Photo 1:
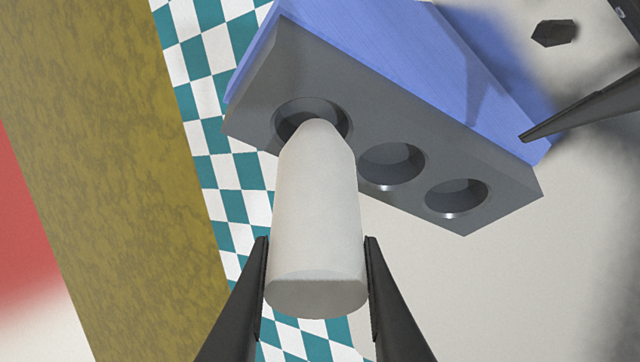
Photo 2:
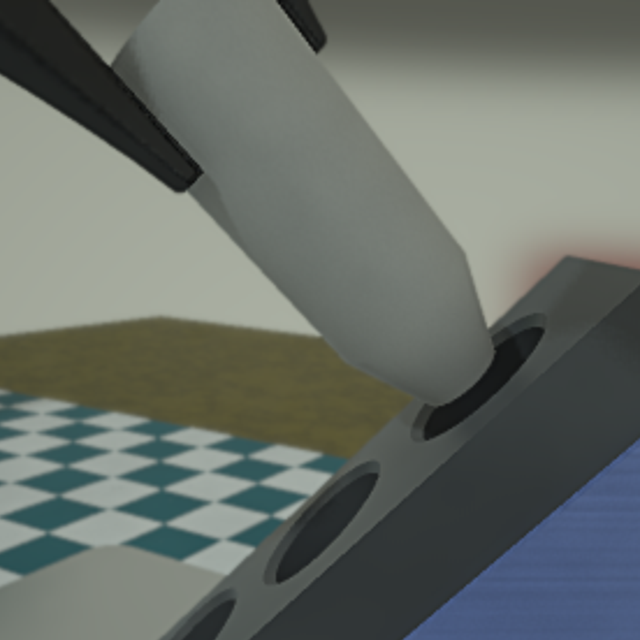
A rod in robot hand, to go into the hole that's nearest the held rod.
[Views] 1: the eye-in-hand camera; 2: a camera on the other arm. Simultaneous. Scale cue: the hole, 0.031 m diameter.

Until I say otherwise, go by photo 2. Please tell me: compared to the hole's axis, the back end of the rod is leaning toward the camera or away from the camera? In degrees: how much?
Toward, 6.2°

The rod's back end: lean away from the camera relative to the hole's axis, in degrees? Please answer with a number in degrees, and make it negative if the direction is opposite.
-6.2

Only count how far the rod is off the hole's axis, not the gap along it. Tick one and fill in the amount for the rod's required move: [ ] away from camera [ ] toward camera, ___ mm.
Away from camera, 1 mm

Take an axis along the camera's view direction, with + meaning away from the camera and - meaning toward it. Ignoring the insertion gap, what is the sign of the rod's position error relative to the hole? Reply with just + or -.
-

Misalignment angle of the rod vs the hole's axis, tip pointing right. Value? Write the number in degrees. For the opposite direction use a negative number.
-1.5
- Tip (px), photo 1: [316, 134]
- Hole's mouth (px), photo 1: [311, 129]
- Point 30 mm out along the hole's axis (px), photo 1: [307, 188]
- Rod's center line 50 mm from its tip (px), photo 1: [316, 234]
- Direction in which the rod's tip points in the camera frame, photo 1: [0.00, -0.71, 0.70]
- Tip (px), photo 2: [460, 375]
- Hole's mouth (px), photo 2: [475, 377]
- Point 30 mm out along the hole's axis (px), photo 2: [367, 254]
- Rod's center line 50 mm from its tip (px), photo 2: [270, 148]
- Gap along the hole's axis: 3 mm
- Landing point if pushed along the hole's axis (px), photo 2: [469, 385]
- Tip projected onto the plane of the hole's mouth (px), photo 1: [316, 129]

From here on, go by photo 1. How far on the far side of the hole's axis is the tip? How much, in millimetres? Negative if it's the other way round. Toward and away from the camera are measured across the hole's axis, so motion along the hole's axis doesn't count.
0
